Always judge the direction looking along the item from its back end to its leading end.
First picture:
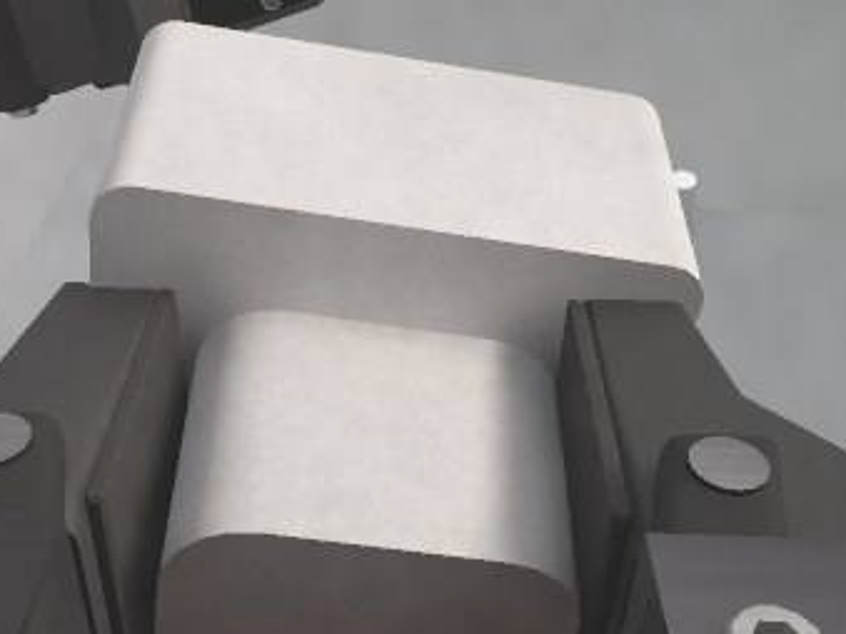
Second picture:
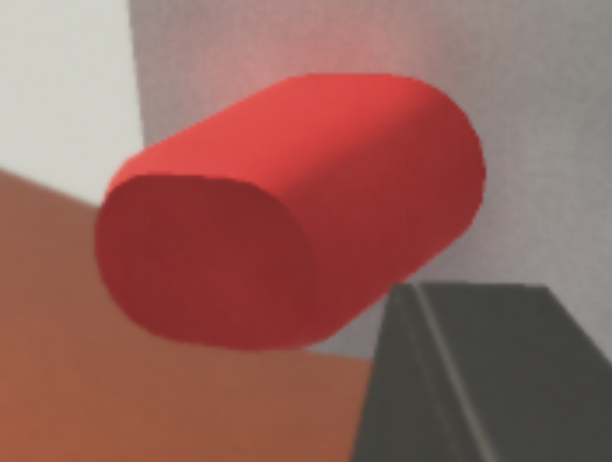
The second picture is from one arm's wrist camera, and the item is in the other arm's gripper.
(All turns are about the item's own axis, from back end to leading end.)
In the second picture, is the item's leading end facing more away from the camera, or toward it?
toward
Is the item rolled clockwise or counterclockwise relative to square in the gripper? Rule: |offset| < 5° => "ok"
clockwise
